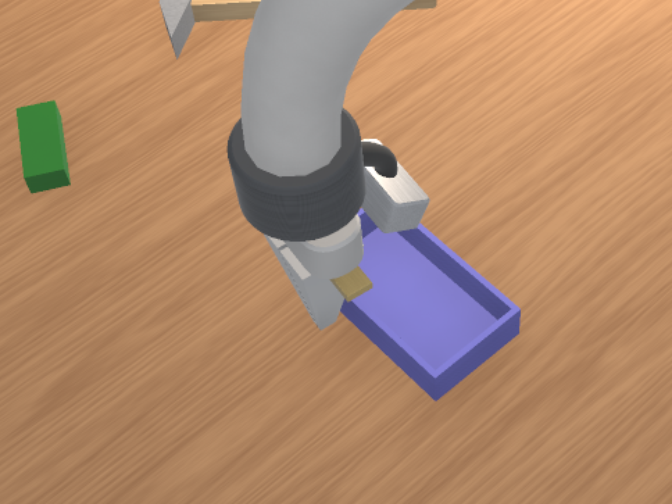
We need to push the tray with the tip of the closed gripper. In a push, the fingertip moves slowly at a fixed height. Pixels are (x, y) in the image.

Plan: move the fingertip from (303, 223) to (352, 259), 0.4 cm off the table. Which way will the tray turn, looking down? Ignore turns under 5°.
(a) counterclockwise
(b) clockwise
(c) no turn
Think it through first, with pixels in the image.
In the image, it goes mostly right.
The center of mass is at (409, 296). Projected to the push's height, it's at (409, 301).
The push's line passes through the center of mass.
Pushing right, through the center of mass, slides it with almost no turn.
Answer: c
